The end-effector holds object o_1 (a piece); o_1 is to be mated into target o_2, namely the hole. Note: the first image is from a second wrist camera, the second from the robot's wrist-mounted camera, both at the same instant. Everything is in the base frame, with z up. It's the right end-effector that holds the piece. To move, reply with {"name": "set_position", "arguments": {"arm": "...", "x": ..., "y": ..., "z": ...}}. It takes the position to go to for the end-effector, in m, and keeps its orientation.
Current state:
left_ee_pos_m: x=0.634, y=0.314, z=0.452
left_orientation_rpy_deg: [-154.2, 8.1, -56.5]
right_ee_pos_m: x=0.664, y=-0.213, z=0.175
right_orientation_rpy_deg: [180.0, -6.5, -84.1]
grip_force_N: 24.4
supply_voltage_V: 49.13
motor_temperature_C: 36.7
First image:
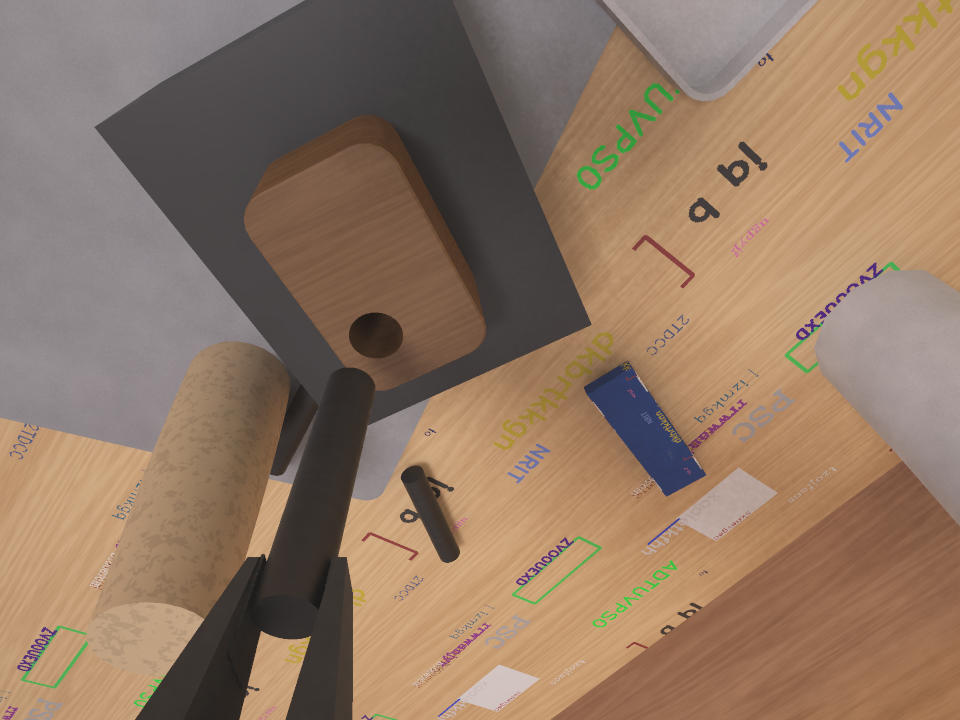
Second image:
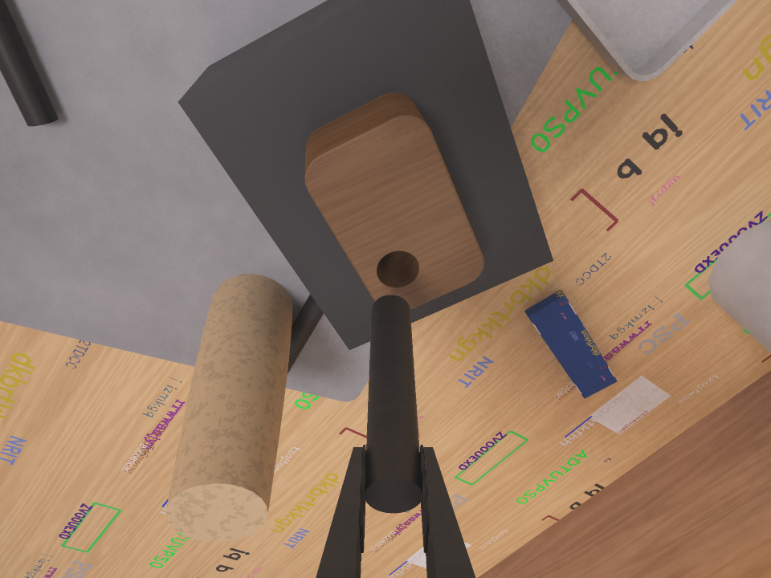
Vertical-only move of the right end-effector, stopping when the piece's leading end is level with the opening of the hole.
{"name": "set_position", "arguments": {"arm": "right", "x": 0.664, "y": -0.213, "z": 0.149}}
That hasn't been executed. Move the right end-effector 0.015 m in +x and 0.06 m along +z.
{"name": "set_position", "arguments": {"arm": "right", "x": 0.679, "y": -0.213, "z": 0.235}}
